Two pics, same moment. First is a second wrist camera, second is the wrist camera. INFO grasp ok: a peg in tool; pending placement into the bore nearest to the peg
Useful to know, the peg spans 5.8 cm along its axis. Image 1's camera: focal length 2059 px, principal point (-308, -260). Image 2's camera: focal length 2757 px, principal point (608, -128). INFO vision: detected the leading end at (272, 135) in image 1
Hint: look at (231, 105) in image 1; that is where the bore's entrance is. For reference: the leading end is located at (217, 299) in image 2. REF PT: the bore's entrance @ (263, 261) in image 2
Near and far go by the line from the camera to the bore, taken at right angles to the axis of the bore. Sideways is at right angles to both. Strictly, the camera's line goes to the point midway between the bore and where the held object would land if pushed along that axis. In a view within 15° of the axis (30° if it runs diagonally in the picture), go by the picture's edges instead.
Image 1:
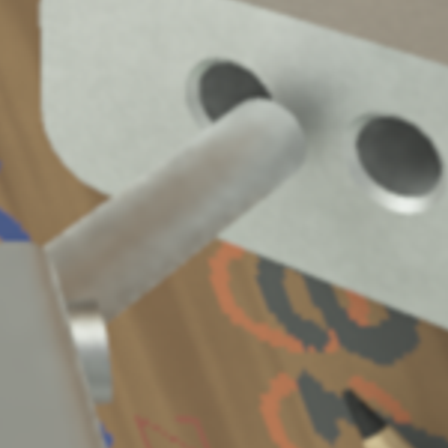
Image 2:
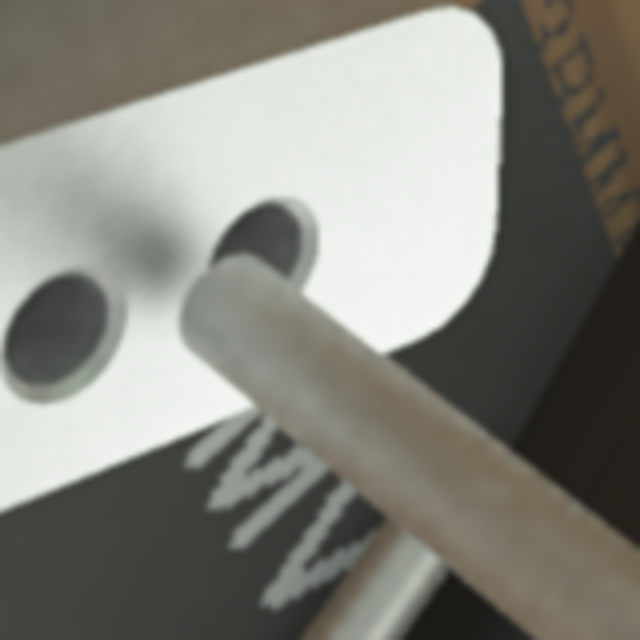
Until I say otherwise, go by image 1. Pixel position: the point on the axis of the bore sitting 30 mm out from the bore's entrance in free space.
(13, 291)

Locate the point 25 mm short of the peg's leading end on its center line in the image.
(93, 271)

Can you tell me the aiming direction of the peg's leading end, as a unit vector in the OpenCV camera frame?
[0.69, -0.24, 0.69]

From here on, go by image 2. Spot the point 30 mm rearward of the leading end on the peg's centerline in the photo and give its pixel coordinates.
(572, 581)

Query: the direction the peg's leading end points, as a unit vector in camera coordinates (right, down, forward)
[-0.68, -0.37, 0.64]

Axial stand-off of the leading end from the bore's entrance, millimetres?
1.9 mm

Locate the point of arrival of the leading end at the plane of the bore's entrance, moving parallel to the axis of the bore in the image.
(197, 286)

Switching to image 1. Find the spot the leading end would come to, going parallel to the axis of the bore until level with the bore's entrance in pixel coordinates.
(284, 124)

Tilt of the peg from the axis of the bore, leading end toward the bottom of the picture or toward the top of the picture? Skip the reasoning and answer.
down

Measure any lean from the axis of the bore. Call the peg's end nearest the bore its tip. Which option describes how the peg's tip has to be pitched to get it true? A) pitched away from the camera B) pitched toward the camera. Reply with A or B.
B

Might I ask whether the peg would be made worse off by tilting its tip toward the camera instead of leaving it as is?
No

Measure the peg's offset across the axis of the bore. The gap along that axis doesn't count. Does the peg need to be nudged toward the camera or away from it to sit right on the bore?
Away from it

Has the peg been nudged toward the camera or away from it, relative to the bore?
Toward it

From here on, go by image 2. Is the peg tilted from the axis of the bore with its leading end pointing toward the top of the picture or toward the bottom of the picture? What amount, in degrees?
up, 3 deg

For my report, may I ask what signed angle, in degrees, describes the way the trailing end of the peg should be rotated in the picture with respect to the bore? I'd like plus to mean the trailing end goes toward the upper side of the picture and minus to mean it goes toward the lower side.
+3°

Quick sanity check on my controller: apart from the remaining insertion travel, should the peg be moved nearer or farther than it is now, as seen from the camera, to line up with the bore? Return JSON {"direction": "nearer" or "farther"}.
{"direction": "farther"}

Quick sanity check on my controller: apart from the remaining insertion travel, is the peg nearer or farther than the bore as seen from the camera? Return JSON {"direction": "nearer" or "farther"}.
{"direction": "nearer"}
